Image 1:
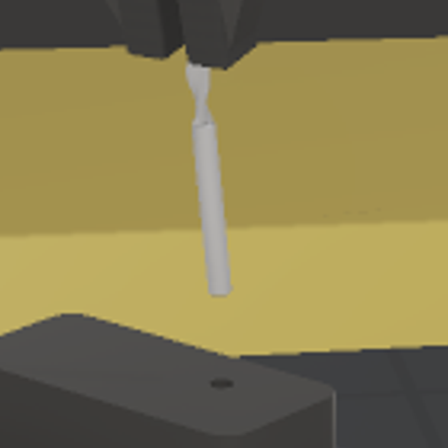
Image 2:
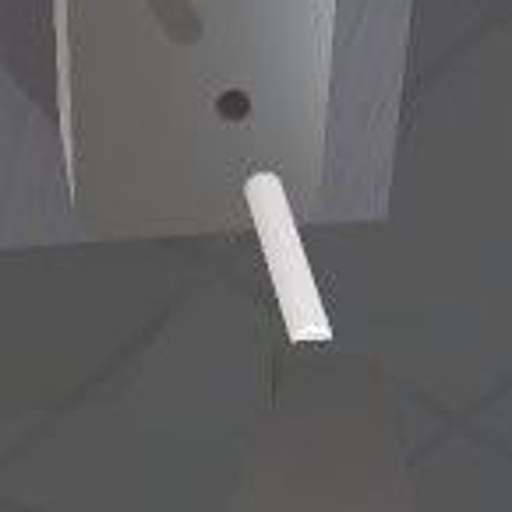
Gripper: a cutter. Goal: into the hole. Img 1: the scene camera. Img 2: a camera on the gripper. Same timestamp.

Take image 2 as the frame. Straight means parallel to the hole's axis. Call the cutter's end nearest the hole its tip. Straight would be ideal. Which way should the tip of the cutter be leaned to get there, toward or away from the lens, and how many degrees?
Toward the lens, 4.7°

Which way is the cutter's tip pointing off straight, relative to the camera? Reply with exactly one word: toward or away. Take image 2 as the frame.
away
